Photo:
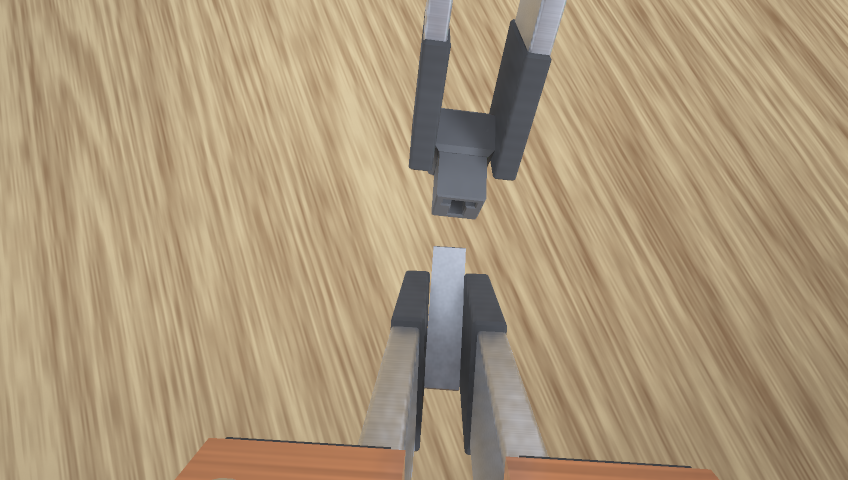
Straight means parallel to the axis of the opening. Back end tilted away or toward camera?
away
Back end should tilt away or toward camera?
toward
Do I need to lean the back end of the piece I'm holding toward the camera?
Yes.
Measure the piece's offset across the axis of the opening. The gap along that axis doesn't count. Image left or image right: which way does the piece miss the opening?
Image left
